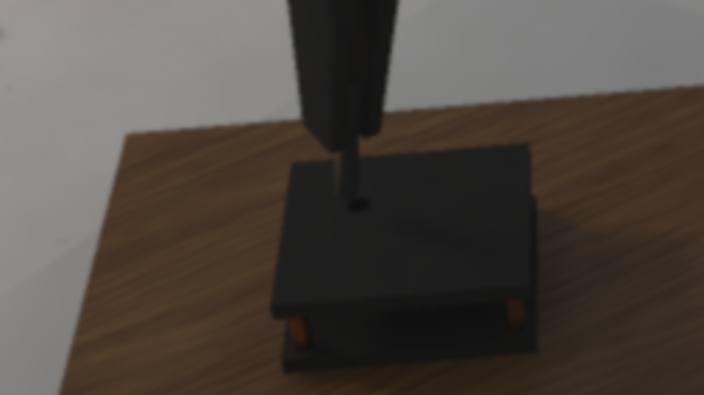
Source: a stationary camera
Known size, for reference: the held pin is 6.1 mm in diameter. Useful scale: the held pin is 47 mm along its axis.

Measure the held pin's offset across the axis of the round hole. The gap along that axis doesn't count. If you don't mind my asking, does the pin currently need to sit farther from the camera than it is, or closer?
farther
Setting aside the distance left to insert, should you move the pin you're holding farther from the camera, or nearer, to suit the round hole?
Farther
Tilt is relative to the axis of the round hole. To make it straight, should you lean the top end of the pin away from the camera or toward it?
away
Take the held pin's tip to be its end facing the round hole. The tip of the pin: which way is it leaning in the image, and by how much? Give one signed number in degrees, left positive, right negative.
7°
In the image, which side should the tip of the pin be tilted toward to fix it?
Right
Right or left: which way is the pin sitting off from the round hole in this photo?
left
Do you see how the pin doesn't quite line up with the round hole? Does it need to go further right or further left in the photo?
It needs to go further right.
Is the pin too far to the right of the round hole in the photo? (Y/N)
N
